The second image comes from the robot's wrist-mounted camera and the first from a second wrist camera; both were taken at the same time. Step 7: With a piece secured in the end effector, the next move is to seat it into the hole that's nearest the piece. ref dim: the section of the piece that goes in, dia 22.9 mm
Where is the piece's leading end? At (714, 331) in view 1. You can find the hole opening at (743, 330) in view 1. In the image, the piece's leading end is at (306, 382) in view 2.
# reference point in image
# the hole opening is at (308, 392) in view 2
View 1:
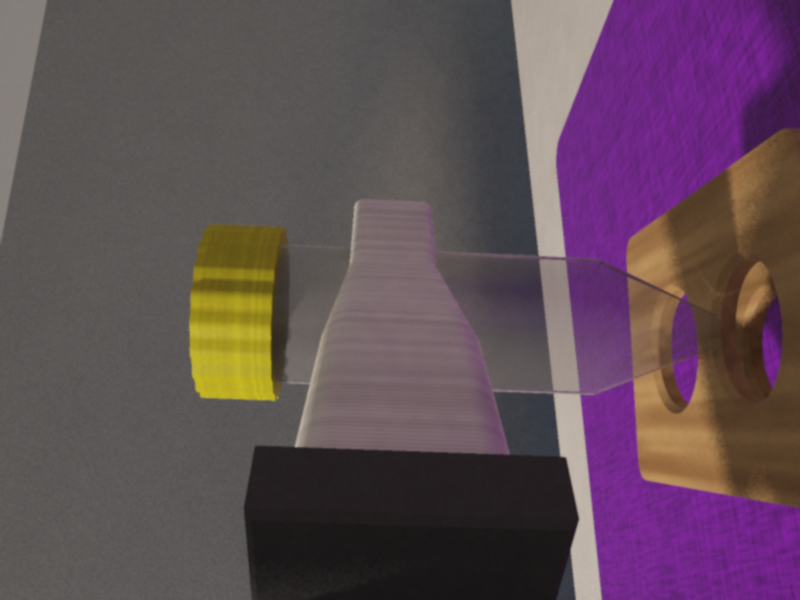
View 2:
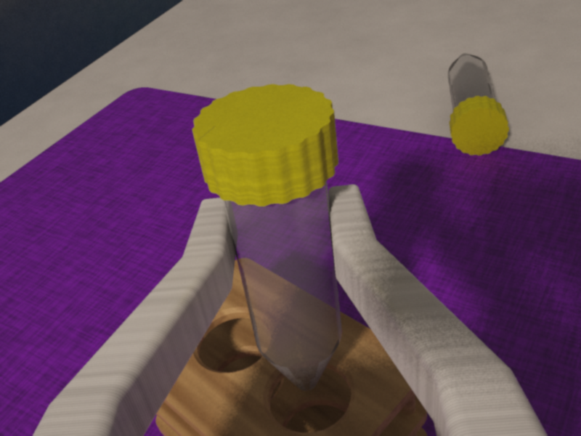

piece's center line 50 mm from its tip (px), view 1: (418, 319)
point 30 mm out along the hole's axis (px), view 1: (567, 332)
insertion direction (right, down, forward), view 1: [1.00, -0.01, 0.04]
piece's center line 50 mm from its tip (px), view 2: (284, 248)
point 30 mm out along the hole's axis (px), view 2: (292, 324)
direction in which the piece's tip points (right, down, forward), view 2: [0.12, 0.79, 0.60]
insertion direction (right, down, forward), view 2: [0.16, 0.76, 0.63]
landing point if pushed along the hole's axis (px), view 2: (309, 393)
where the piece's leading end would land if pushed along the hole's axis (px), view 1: (743, 331)
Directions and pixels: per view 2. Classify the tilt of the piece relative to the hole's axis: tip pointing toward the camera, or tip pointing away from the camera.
toward
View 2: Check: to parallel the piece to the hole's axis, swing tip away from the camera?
yes
